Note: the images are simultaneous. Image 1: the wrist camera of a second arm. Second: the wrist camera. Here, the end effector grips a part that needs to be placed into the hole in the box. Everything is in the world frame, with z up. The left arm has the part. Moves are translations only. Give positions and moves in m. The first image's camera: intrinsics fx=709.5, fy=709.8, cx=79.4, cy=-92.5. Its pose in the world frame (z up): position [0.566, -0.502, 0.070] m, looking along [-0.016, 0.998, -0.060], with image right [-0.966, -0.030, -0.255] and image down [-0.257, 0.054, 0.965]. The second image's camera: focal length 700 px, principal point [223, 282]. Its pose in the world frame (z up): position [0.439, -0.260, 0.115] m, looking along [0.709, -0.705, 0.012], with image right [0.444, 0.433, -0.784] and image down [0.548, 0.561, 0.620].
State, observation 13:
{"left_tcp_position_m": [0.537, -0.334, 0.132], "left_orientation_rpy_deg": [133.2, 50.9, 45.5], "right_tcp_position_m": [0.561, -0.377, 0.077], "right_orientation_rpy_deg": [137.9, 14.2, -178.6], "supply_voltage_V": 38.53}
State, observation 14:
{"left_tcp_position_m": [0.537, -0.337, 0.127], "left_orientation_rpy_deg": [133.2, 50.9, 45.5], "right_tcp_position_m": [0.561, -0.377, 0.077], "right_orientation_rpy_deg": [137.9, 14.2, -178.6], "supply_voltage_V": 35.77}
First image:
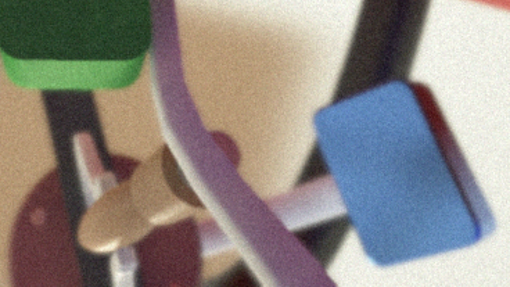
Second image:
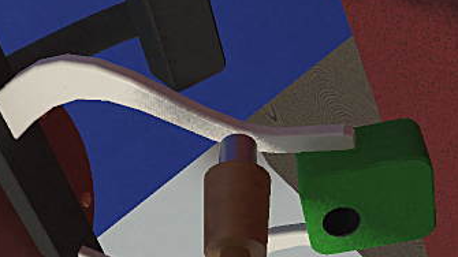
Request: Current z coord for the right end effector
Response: 0.077 m
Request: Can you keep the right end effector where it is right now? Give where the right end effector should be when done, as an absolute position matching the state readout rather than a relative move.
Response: [0.561, -0.377, 0.077]
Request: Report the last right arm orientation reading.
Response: [137.9, 14.2, -178.6]
